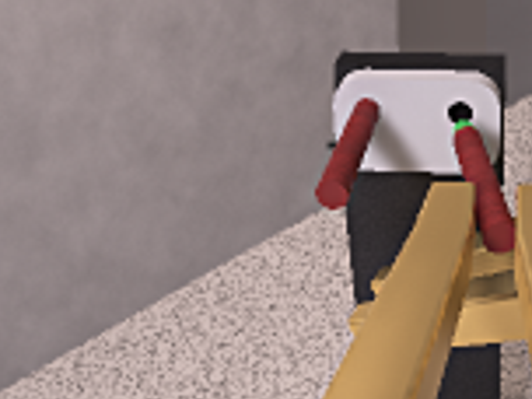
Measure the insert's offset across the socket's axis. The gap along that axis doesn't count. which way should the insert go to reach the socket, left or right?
left
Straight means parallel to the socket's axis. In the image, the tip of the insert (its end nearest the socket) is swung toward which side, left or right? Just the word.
left
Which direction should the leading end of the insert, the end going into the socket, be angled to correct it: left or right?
right
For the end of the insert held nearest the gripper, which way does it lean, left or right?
right
